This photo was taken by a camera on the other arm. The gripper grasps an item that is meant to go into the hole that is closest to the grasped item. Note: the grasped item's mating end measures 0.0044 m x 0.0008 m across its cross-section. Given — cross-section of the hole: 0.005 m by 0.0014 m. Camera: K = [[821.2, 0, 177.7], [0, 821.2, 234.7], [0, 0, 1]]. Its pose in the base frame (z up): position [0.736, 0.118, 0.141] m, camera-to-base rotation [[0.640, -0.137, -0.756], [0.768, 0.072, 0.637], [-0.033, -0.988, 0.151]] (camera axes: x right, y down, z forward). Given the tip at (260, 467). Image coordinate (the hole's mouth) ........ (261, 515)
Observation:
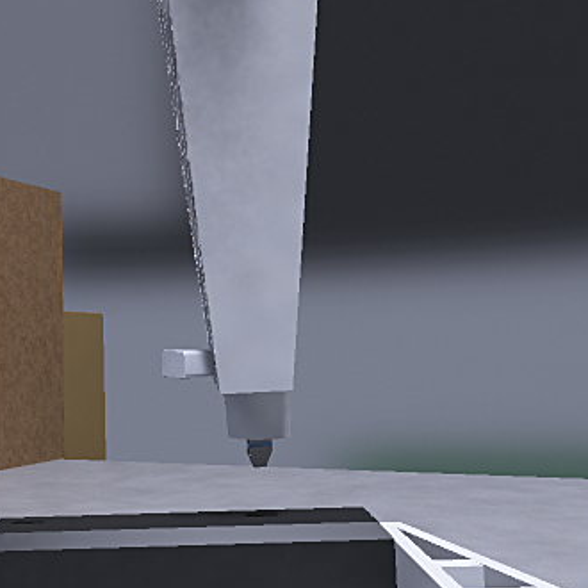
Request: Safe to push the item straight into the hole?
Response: Not yet. Swing the item's rear end 2 degrees towards the camera, pivoting on its tip. Turn it 27 degrees clockwise, as seen from its rear end. Move the item 1.7 mm away from the camera. Then slide it straight in.
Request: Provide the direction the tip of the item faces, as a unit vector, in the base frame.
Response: [-0.03, 0.01, -1.00]
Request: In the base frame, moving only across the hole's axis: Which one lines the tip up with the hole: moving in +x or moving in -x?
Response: -x
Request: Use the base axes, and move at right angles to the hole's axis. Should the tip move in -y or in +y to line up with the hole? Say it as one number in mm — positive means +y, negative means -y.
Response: 1.2
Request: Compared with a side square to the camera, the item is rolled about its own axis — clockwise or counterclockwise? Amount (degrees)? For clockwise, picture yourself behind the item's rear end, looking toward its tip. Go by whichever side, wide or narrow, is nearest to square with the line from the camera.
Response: Unclear from this view: somewhere between 29 degrees counterclockwise and 59 degrees counterclockwise. I'd look again from closer, or from another side.
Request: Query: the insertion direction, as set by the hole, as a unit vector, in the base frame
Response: [-0.05, 0.04, -1.00]
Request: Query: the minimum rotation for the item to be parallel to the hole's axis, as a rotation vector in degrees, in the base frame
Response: [2, 1, 0]
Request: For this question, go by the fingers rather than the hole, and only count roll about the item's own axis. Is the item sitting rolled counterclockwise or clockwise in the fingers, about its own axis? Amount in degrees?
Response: Can't tell exactly from this view: probably between 21 degrees counterclockwise and 51 degrees counterclockwise. A closer look or another angle would help.
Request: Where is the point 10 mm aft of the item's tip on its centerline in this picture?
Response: (258, 401)
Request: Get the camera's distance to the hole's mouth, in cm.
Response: 13.7 cm
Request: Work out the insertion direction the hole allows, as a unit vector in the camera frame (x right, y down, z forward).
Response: [0.03, 1.00, -0.09]
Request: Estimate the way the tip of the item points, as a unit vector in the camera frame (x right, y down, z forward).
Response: [0.01, 0.99, -0.12]
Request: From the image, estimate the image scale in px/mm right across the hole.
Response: 6.4
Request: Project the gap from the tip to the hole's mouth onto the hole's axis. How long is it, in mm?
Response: 7.7 mm
